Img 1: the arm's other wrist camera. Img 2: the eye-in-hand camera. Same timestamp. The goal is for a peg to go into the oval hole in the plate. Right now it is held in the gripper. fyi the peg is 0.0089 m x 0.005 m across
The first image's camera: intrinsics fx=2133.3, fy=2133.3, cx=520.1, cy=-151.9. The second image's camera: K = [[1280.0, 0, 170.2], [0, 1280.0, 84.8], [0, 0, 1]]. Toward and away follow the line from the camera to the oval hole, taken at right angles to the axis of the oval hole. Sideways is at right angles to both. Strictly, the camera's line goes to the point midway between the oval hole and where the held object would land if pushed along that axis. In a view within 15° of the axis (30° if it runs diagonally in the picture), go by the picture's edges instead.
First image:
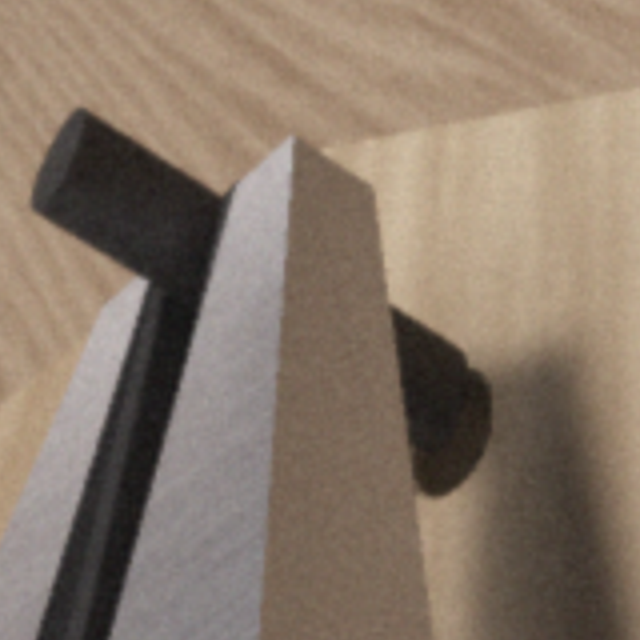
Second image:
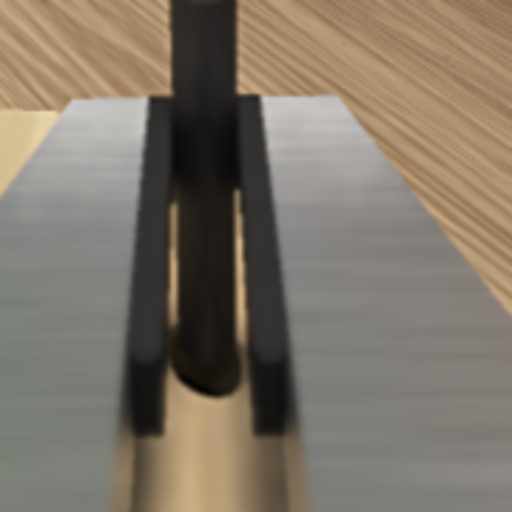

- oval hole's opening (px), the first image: (449, 431)
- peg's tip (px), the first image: (443, 399)
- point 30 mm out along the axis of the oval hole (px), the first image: (166, 126)
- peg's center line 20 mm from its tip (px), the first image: (202, 248)
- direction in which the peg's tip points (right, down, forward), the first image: [0.75, 0.57, 0.34]
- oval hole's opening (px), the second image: (206, 356)
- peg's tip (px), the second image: (207, 332)
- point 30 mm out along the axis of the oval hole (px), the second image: (310, 23)
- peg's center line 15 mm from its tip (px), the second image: (205, 173)
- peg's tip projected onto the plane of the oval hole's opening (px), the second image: (205, 339)
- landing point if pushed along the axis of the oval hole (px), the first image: (450, 406)
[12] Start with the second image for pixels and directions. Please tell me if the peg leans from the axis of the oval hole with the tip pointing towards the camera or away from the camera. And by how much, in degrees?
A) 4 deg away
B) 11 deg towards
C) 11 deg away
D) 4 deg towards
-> A
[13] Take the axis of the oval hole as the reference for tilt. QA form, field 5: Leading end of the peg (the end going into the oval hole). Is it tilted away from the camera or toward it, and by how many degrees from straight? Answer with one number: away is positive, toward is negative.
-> 4°
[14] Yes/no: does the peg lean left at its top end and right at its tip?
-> yes
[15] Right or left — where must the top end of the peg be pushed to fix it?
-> It must be pushed to the right.
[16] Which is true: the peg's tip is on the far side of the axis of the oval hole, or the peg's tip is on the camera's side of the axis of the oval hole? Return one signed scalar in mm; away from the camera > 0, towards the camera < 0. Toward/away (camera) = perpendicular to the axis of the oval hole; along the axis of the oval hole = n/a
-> 2.2
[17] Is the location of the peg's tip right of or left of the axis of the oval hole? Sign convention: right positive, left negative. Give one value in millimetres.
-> -0.5
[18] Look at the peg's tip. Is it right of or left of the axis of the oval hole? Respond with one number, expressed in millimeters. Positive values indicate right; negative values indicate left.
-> -0.5
